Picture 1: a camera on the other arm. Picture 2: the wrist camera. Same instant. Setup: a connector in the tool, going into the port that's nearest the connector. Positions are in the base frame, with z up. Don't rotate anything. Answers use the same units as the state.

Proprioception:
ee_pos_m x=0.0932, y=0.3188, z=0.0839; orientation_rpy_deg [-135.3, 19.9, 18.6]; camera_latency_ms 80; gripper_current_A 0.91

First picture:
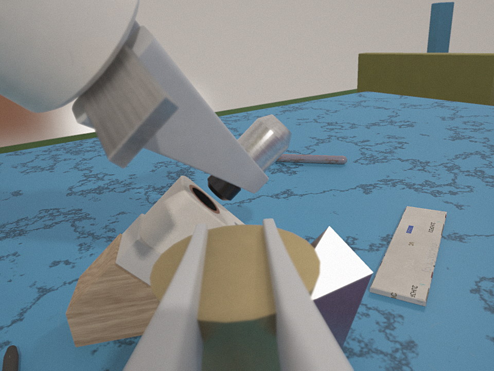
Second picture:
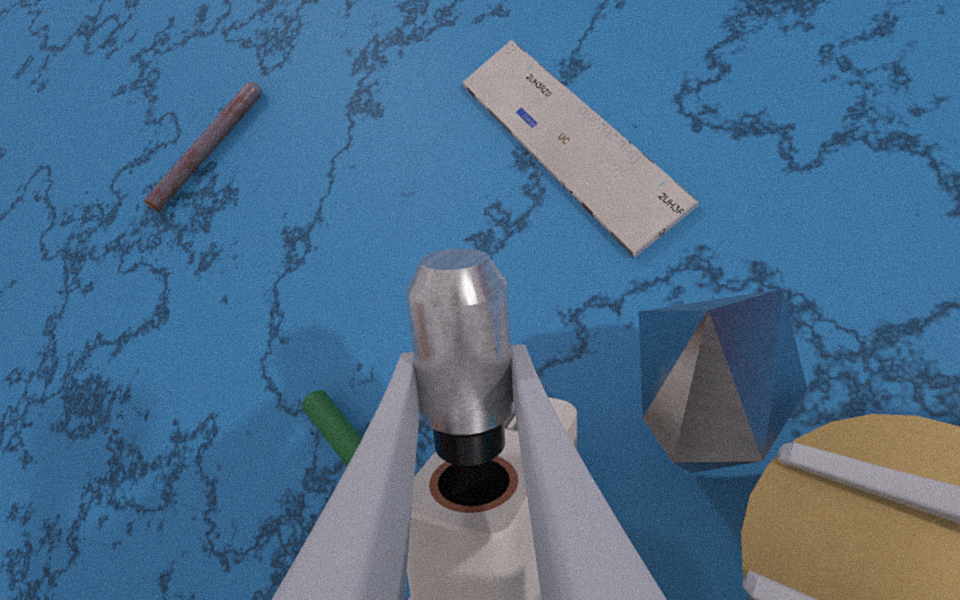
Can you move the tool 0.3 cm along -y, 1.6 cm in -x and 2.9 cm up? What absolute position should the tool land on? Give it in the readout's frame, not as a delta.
x=0.0772, y=0.3158, z=0.1129
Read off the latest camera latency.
80 ms
